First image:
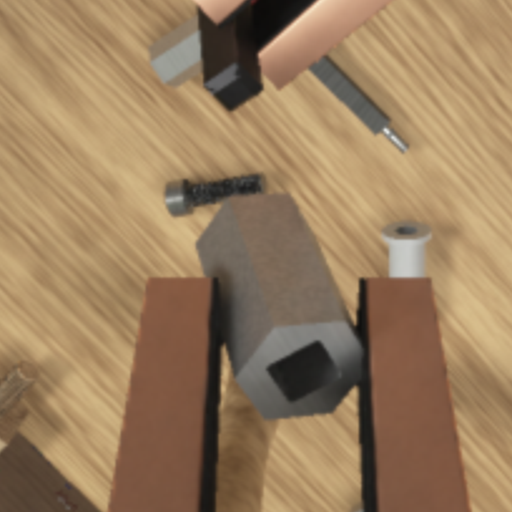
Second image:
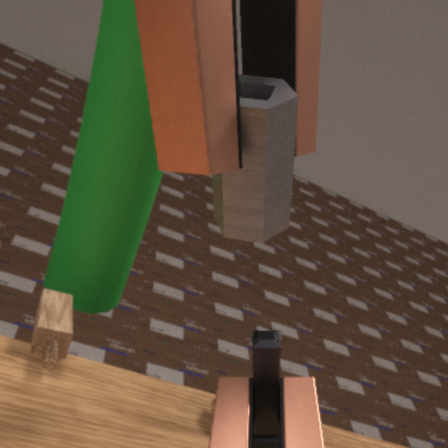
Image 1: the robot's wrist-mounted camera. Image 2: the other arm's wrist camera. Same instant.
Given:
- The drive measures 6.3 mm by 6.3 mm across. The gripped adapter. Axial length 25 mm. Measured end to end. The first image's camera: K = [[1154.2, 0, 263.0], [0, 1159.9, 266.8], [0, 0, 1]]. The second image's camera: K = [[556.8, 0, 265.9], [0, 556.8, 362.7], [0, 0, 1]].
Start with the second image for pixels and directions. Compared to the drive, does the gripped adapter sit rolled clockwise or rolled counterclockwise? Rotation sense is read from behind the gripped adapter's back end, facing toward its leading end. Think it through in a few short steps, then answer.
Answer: Across its leading end, its midline runs from (216, 217) to (287, 227)
Matched to the drive, that would run from (214, 221) to (287, 223)
So it's rolled about 12° clockwise
So: Clockwise
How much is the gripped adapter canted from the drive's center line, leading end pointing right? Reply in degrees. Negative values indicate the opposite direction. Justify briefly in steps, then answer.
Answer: Leading end at (251, 222)
20 mm back along its center line: (252, 123)
If it were straight, that would be at (249, 116)
The difference has a component of 3.1 px right
At about 5.6 px/mm, that's 3.1 / 5.6 = 0.6 mm
Its back end leans asin(0.6 / 20) = 2° that way, so its leading end points left
So: -2
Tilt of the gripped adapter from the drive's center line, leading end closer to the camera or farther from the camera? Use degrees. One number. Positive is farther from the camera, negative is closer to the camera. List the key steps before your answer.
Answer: If it were straight, the gripped adapter would be seen about 69° from end-on
It's seen about 58° from end-on
Its back end leans 69 - 58 = 11° closer to the camera, so its leading end points farther from the camera
So: 11
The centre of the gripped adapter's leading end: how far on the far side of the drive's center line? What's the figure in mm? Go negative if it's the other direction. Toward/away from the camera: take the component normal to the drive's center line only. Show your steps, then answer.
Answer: The second image: leading end at (251, 222), drive at (266, 335)
The first image: leading end at (255, 238), drive at (234, 93)
Let g be the gap along the axis, d the offset away from the second image's camera, and s the offset to the right in the second image
s ≈ -3.0 mm
In the second image it looks 22.7 mm out along the axis: 0.84 g + 0.54 d + 0.01 s = 22.7
In the first image it looks 0.5 mm across the axis (right is positive): -0.84 d - 0.54 s = 0.5
Solving: g = 26.2 mm, d = 1.3 mm
So: 1.3
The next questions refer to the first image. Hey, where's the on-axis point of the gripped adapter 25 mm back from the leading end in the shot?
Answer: (303, 369)
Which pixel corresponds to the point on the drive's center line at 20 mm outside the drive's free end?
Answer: (245, 187)
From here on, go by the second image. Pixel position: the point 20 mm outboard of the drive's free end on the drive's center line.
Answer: (266, 253)
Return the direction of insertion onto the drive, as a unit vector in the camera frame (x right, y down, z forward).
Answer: [0.00, 0.81, 0.58]
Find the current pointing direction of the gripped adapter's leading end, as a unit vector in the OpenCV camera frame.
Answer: [-0.03, 0.69, 0.72]
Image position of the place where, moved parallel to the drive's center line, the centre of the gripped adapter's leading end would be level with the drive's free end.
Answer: (253, 332)
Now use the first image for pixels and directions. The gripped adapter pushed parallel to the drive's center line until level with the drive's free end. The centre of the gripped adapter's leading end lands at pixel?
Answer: (239, 111)
